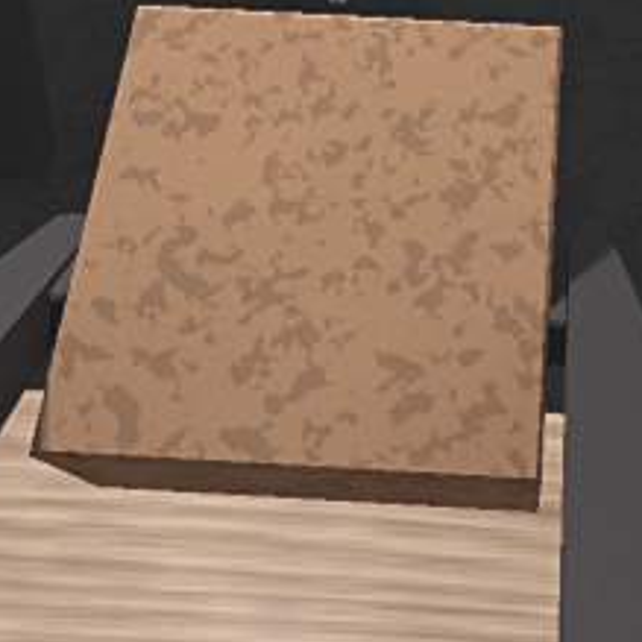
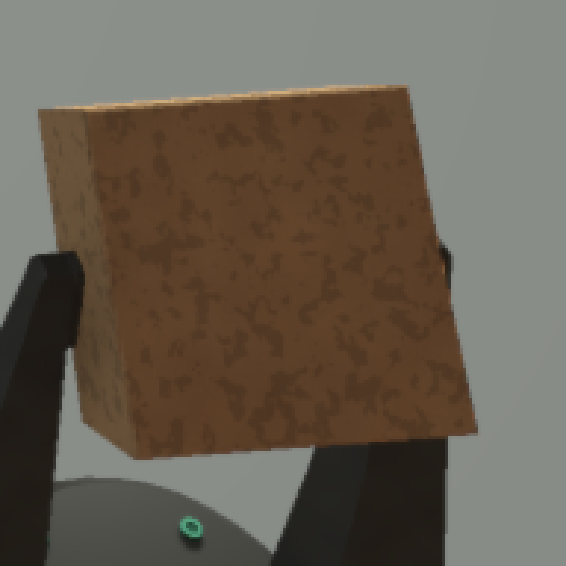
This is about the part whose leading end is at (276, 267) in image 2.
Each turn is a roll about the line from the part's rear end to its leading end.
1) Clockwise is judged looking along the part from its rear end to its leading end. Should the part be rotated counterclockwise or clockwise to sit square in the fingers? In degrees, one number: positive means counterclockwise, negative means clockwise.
0
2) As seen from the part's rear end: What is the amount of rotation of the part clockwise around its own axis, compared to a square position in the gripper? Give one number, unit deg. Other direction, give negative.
0
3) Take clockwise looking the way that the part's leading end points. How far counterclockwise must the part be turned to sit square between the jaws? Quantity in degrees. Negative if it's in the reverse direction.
0
